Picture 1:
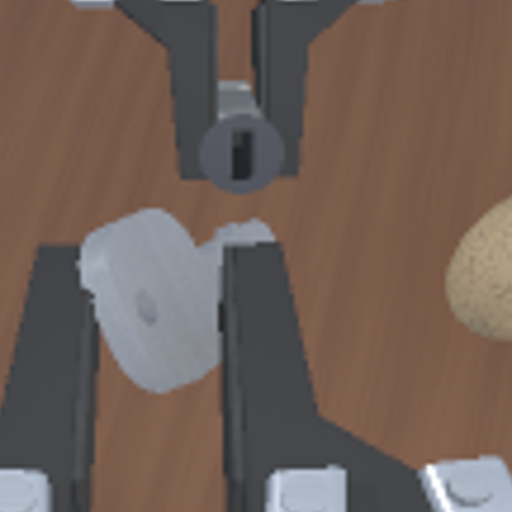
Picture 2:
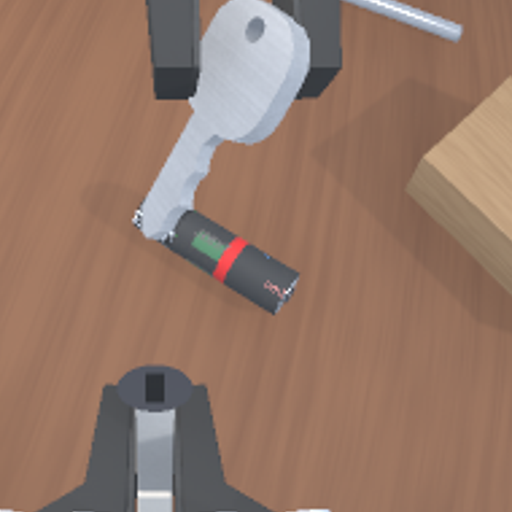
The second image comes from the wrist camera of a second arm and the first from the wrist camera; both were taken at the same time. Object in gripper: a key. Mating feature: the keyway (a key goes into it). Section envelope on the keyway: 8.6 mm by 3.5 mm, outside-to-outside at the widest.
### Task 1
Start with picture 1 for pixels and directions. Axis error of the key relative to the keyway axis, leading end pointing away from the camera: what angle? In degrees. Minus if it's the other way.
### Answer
12
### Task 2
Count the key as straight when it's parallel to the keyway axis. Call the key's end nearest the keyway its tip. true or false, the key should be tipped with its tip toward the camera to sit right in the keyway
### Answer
true
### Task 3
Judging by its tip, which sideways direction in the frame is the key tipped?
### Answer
Right
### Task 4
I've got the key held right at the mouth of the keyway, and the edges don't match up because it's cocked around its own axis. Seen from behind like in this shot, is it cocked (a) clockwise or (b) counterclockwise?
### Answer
b
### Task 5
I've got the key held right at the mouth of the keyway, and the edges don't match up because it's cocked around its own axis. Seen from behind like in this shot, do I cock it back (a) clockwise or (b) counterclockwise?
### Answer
a
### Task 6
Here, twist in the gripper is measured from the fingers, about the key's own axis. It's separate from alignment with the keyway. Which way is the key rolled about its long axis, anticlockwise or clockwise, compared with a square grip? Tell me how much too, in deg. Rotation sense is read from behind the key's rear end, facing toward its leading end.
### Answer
Anticlockwise, 28°
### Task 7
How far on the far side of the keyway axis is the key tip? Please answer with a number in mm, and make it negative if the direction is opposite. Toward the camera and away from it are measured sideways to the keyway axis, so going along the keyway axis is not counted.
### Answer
4
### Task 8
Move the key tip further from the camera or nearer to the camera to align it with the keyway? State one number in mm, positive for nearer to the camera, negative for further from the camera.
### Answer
4
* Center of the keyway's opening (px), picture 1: (242, 154)
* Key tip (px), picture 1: (262, 236)
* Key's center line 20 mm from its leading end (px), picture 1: (203, 272)
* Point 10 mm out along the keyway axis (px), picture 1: (246, 170)
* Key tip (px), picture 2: (150, 234)
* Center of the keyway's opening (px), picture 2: (154, 387)
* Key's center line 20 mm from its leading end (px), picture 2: (206, 136)
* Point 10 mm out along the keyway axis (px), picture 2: (154, 344)
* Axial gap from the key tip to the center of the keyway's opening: 30 mm
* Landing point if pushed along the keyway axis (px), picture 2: (150, 374)
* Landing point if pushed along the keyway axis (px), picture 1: (246, 177)
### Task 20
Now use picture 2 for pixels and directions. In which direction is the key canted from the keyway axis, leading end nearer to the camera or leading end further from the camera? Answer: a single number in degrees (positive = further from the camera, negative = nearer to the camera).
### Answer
5
